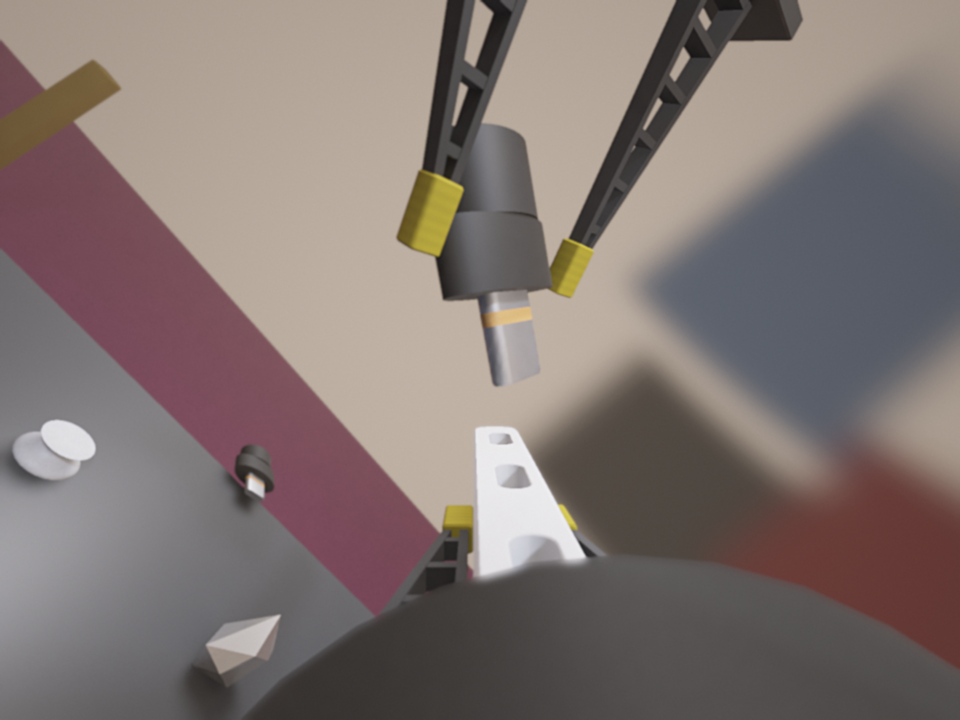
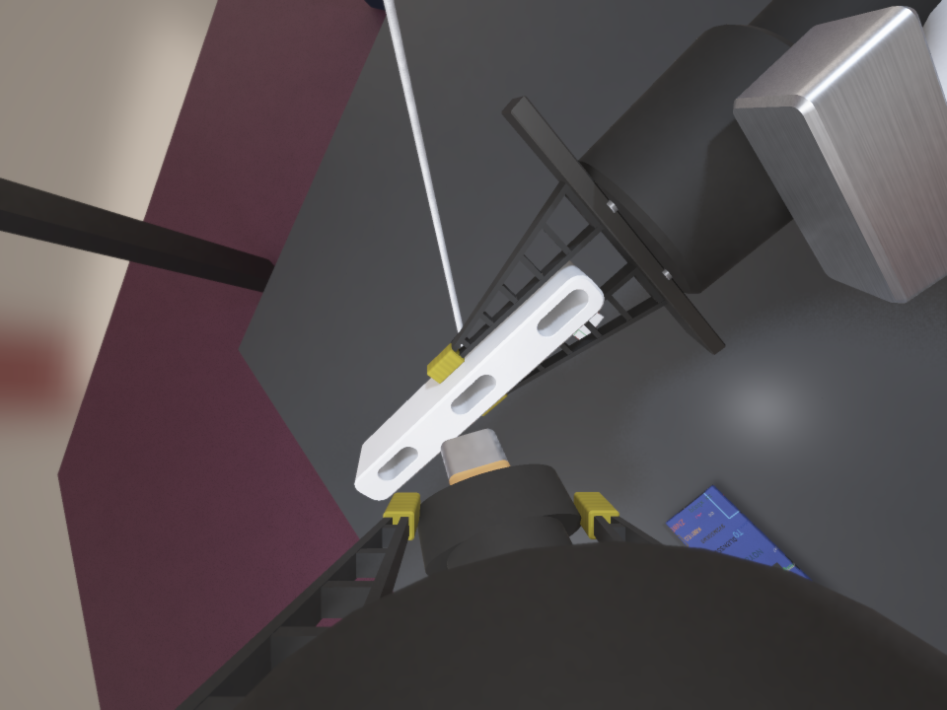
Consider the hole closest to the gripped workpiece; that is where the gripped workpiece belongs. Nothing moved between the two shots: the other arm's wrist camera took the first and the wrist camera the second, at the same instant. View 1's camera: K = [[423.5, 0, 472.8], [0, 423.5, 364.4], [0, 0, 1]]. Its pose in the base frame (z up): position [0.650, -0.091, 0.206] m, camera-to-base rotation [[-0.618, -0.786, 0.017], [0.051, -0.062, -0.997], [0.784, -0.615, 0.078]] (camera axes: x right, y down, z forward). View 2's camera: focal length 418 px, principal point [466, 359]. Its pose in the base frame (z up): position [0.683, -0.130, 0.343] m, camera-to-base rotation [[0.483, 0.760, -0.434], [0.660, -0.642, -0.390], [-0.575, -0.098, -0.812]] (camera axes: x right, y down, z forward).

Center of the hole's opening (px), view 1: [511, 474]
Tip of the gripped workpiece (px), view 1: [517, 379]
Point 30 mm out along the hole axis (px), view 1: [511, 360]
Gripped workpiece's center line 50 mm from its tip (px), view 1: [485, 191]
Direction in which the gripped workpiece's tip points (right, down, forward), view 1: [0.18, 0.98, 0.08]
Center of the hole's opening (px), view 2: [473, 395]
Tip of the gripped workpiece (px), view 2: [467, 440]
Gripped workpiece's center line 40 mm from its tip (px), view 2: [505, 542]
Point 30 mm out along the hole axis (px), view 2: [482, 444]
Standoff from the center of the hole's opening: 24.7 mm
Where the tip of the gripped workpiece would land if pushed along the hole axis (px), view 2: [461, 399]
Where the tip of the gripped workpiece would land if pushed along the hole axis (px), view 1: [517, 469]

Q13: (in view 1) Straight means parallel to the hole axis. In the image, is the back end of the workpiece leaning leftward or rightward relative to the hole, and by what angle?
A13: Leftward, 10°

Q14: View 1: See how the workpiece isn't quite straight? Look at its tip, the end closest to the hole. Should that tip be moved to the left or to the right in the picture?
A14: Left

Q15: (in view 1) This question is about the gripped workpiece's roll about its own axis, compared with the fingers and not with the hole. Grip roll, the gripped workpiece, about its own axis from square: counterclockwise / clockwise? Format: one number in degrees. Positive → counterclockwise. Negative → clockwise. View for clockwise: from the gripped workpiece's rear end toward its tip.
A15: 8

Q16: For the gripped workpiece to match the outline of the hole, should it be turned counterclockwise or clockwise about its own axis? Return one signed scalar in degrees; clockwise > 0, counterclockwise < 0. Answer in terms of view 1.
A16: -37

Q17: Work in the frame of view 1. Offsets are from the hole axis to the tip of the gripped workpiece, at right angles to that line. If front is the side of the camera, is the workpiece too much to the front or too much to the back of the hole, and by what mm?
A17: Too much to the back, 4.8 mm.

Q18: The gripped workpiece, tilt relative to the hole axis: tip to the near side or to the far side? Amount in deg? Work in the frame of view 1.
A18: Far side, 4°

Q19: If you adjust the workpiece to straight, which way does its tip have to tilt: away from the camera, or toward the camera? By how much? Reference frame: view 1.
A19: Toward the camera, 4 degrees

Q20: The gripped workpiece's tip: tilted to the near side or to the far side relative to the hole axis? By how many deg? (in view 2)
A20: Near side, 6°

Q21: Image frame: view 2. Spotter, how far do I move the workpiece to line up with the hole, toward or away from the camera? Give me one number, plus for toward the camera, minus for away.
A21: +1.2 mm

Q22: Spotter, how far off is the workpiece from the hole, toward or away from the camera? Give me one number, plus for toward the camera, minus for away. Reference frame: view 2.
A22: -1.2 mm
